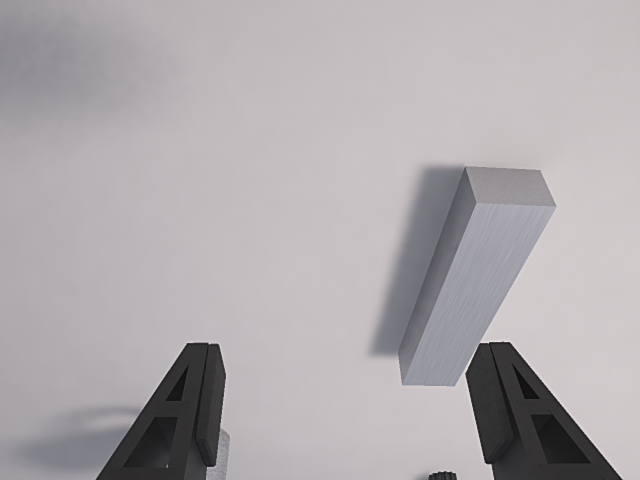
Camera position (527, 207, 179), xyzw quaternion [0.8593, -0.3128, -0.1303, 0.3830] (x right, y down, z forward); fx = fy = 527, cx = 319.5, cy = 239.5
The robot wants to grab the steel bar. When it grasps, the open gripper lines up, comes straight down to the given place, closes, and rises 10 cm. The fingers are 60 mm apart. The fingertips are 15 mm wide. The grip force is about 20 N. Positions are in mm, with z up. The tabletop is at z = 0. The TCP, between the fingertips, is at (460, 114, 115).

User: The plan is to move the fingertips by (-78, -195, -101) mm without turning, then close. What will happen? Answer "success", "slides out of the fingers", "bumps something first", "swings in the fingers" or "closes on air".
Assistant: swings in the fingers

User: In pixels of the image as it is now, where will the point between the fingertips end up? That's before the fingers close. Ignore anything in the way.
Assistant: (426, 373)

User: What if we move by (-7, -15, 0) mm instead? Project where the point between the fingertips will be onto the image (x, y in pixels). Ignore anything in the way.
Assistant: (360, 389)

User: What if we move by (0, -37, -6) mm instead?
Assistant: (424, 389)
